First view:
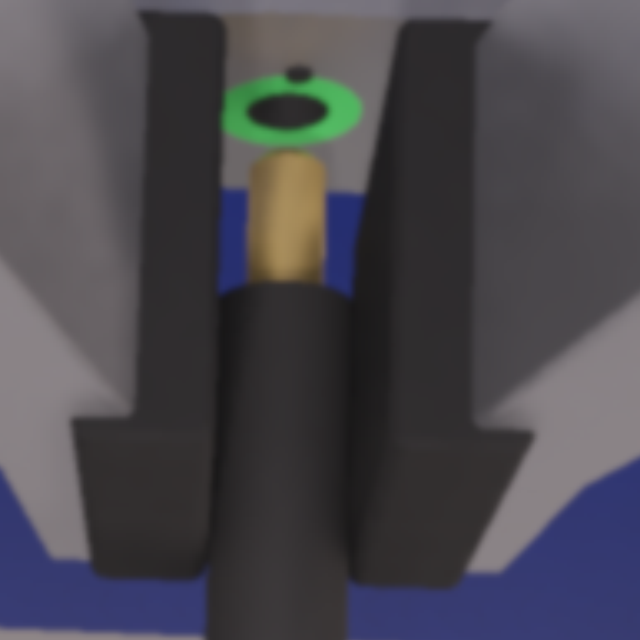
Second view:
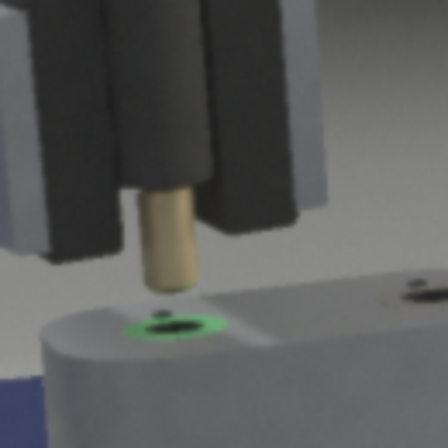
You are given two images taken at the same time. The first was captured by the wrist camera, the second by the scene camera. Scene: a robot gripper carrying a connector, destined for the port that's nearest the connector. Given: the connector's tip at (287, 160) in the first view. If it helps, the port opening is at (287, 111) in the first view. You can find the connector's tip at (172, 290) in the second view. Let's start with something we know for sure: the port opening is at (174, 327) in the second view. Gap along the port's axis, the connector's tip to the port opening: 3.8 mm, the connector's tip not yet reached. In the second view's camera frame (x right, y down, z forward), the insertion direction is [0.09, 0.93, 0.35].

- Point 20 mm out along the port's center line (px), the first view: (288, 377)
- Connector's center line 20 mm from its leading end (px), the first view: (281, 429)
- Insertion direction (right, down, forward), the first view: [0.01, -0.99, 0.17]
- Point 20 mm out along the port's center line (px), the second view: (162, 125)
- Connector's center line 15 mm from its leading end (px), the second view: (159, 138)
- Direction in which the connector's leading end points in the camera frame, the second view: [0.12, 0.93, 0.36]
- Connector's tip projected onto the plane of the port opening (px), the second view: (174, 327)
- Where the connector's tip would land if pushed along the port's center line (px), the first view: (287, 110)

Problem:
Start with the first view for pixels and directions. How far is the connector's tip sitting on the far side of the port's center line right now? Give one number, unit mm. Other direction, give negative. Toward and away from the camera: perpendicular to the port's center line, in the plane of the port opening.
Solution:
-0.1
